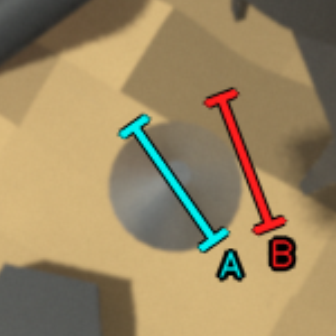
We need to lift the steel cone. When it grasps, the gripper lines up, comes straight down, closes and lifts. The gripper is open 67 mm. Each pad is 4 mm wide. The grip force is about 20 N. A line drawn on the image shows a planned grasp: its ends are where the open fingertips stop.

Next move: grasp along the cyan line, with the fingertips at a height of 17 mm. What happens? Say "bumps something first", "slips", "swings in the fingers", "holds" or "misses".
slips
